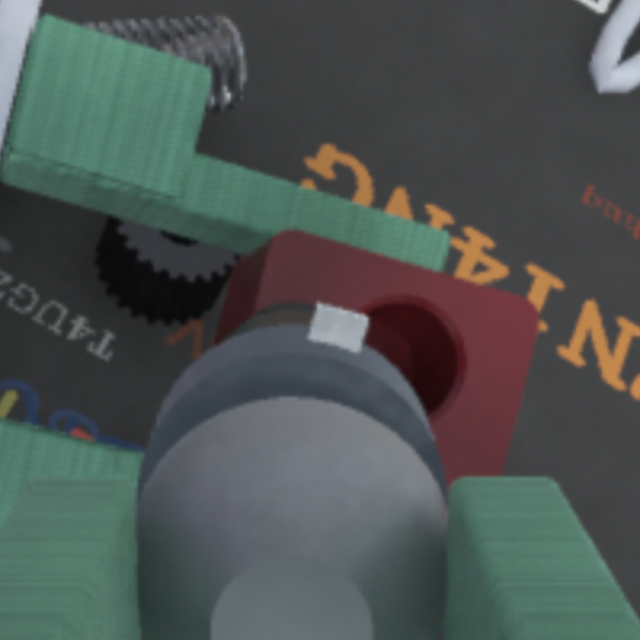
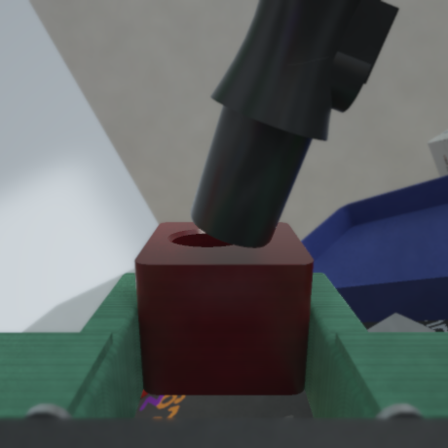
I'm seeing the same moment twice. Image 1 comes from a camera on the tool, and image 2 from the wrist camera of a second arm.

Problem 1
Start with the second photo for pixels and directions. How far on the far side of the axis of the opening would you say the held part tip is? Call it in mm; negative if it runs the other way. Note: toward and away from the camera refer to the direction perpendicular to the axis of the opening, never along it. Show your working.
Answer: The second photo: tip at (229, 228), opening at (208, 237)
The first photo: tip at (291, 361), opening at (402, 362)
Let g be the gap along the axis, d the offset away from the second photo's camera, and s the offset to the right in the second photo
s ≈ 4.5 mm
In the second photo it looks 1.6 mm out along the axis: 0.97 g + 0.22 d - 0.01 s = 1.6
In the first photo it looks -14.2 mm out along the axis: 0.31 g + 0.86 d - 0.41 s = -14.2
Solving: g = 5.4 mm, d = -16.3 mm
Answer: -16.3
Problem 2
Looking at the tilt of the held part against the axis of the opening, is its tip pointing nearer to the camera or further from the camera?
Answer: further
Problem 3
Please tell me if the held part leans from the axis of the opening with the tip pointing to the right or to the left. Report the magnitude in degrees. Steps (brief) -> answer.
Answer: Tip at (229, 228)
30 mm back along its center line: (290, 58)
If it were straight, that would be at (230, 50)
The difference has a component of 57.7 px to the right
At about 6.14 px/mm, that's 57.7 / 6.14 = 9.4 mm
Its rear end leans asin(9.4 / 30) = 18° that way, so its tip points to the left
Answer: left, 18°
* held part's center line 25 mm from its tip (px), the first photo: (291, 407)
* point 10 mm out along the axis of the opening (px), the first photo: (425, 357)
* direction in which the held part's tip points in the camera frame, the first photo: [0.00, -0.33, 0.94]
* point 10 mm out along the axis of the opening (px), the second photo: (208, 192)
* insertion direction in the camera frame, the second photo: [0.00, 0.94, 0.34]
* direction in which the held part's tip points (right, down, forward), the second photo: [-0.32, 0.83, 0.46]
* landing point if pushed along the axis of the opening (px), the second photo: (229, 256)
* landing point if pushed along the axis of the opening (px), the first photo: (282, 364)
